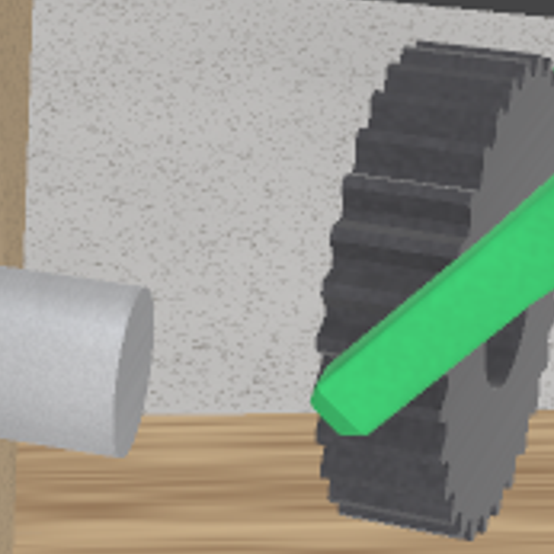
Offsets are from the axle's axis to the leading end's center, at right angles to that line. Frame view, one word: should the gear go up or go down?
down
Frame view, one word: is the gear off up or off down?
up
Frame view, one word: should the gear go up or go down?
down
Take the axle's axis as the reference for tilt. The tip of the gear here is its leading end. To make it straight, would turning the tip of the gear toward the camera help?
Yes
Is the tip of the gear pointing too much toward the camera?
No
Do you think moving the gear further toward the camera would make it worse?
No
